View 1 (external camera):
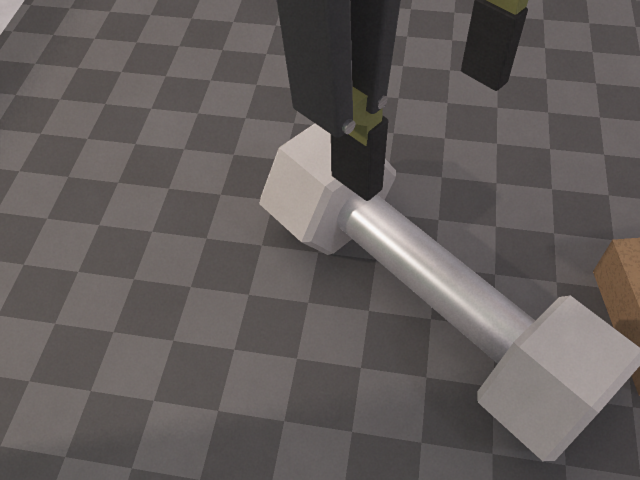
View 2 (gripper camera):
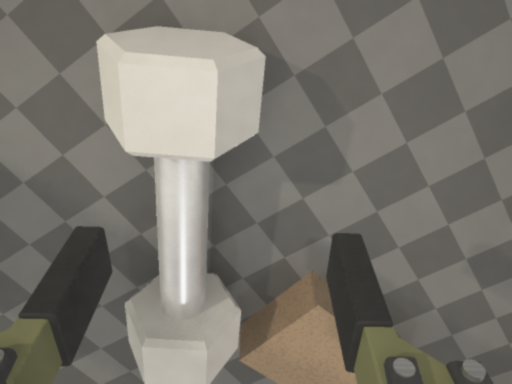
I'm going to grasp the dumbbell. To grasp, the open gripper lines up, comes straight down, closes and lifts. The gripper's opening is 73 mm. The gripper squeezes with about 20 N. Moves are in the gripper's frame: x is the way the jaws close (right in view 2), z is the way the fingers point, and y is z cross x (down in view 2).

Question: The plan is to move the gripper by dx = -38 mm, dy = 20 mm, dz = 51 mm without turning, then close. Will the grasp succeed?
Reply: No.

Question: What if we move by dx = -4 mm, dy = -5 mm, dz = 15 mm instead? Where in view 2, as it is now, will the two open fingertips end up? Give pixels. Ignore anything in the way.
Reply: [109, 212] and [313, 217]

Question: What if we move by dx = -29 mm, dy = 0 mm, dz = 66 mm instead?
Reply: [89, 159] and [245, 163]

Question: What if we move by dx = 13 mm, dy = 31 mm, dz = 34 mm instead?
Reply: [173, 257] and [339, 261]

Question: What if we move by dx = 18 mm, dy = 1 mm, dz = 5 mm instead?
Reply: [167, 245] and [379, 250]
